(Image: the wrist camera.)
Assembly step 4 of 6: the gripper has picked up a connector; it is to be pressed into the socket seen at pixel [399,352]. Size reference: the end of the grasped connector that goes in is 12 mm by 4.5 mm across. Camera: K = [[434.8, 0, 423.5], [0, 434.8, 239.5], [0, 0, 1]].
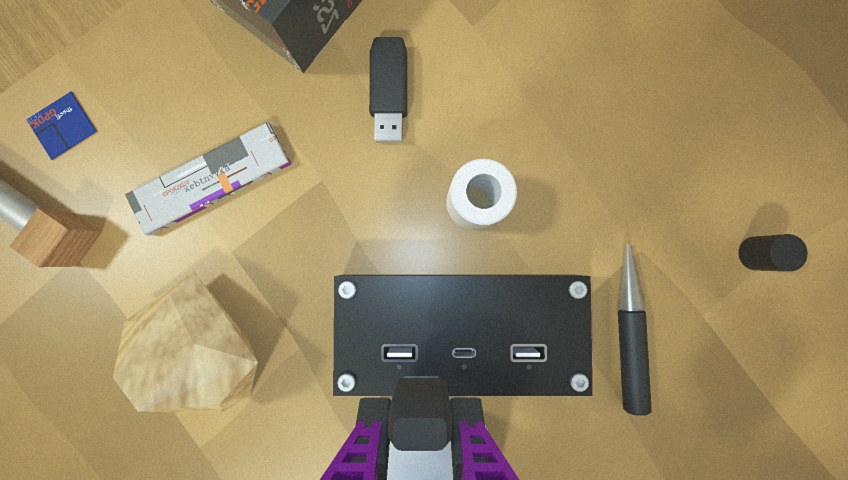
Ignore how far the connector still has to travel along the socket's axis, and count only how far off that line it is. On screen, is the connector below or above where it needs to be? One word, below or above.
below

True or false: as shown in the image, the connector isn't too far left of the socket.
True

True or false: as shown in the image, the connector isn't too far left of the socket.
True
